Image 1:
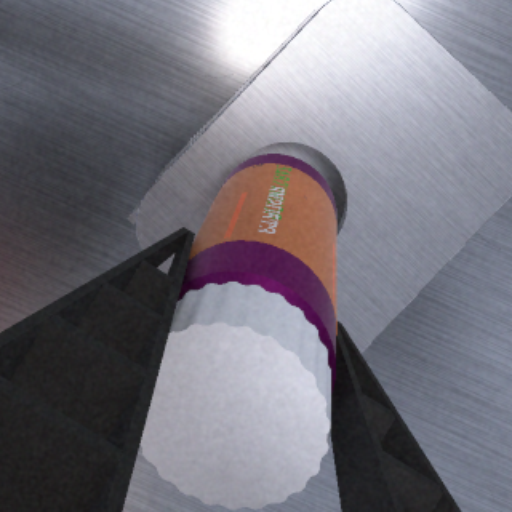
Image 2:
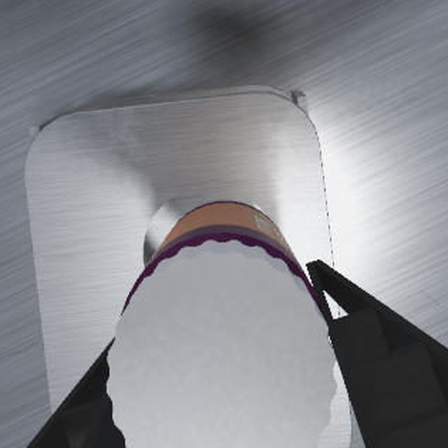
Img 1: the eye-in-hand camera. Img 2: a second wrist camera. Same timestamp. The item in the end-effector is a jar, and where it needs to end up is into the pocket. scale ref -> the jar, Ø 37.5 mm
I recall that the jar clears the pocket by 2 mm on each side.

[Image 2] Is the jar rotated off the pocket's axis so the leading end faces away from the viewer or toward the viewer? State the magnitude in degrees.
Away, 11°

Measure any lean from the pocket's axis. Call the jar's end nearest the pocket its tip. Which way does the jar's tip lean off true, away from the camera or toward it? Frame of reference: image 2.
Away

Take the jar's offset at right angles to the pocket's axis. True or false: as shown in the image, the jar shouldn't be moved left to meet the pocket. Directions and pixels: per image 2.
False

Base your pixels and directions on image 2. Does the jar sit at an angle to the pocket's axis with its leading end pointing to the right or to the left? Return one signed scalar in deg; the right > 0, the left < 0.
+1

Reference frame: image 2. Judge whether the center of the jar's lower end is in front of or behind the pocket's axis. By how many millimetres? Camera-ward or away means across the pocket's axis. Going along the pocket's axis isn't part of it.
In front, 1.6 mm

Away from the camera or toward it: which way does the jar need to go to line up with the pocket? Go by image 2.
away
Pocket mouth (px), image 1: (287, 202)
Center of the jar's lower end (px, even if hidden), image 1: (276, 208)
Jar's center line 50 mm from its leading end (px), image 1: (253, 305)
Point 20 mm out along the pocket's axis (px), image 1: (291, 222)
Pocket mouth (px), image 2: (210, 252)
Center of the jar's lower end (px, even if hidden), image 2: (225, 267)
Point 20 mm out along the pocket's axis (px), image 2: (208, 279)
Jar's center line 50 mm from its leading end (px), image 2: (223, 316)
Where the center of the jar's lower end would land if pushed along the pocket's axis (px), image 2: (225, 248)
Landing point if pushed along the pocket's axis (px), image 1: (275, 194)
